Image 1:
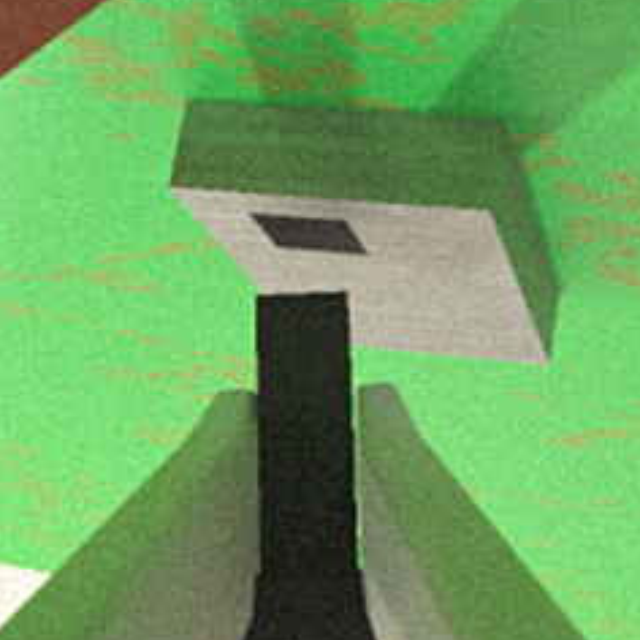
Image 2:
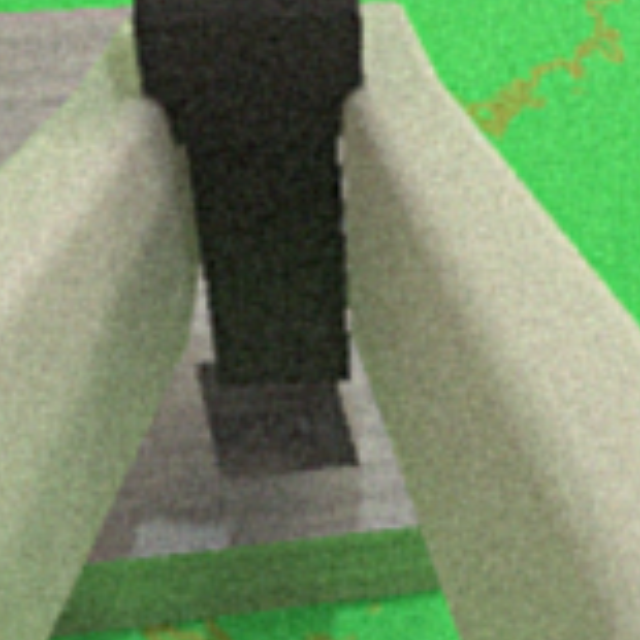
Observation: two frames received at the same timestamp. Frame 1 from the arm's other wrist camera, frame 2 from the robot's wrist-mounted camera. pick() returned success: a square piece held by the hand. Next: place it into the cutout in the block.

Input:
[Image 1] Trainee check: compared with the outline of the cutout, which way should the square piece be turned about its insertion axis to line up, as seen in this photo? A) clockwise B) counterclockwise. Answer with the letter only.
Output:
B
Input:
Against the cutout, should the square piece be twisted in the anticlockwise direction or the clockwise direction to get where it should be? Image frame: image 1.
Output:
anticlockwise
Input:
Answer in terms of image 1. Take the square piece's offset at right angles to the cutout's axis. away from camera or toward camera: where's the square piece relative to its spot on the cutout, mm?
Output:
away from camera, 2.3 mm
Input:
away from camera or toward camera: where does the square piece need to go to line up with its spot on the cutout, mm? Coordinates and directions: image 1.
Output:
toward camera, 2.3 mm
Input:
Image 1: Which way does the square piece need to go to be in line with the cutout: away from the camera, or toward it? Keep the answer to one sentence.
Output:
It needs to go toward the camera.
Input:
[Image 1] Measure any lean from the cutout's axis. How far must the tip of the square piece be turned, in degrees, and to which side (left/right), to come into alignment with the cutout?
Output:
11 degrees, right
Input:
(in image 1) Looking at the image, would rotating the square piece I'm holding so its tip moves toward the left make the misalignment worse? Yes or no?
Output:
Yes
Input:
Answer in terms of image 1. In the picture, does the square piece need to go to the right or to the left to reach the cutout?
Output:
It needs to go to the left.
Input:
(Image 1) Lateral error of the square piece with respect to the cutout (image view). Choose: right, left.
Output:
Right
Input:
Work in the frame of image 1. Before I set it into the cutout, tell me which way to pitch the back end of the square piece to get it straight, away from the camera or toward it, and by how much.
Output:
Away from the camera by 4°
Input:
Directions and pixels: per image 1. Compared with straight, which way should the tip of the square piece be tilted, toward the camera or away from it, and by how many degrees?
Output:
Toward the camera, 4°
